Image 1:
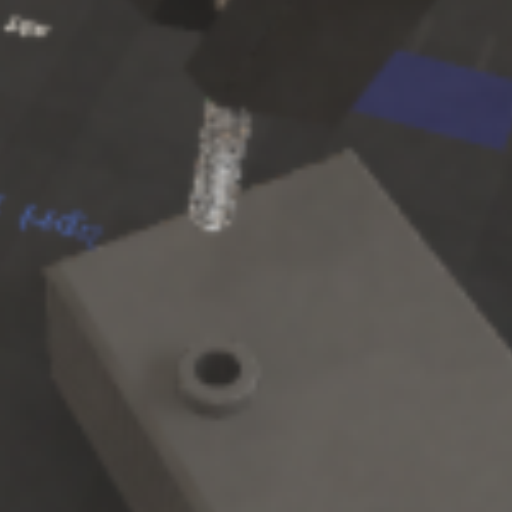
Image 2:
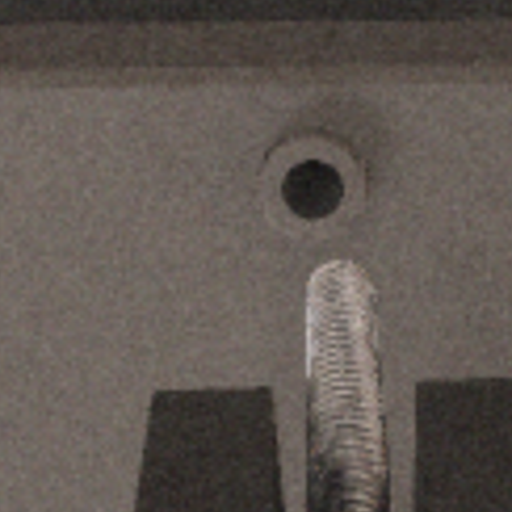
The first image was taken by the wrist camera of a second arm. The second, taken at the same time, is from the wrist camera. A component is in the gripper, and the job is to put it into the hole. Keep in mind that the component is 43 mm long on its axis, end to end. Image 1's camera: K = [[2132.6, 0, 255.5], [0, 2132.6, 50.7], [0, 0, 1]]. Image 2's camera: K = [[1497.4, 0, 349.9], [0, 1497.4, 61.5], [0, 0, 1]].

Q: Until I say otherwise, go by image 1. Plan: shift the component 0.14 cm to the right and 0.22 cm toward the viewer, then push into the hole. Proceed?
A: No. Tilt the component's tail end 6° to the left and 4° toward the viewer, pivoting on its tip. Then make that move, and slide it straight in.

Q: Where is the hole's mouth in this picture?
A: (217, 368)

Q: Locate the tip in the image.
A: (210, 216)

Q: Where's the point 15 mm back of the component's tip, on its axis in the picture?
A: (224, 135)

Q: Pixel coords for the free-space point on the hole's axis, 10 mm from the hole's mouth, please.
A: (218, 324)

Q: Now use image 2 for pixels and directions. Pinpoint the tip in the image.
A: (340, 288)

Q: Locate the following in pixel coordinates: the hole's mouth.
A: (312, 189)

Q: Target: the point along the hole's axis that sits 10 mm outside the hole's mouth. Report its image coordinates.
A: (312, 218)

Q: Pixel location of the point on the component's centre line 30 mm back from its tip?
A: (348, 497)

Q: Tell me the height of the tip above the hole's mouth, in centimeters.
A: 3.01 cm

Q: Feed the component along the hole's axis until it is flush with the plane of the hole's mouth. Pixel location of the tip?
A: (336, 188)

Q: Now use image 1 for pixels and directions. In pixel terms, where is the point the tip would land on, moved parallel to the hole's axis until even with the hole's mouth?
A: (208, 356)
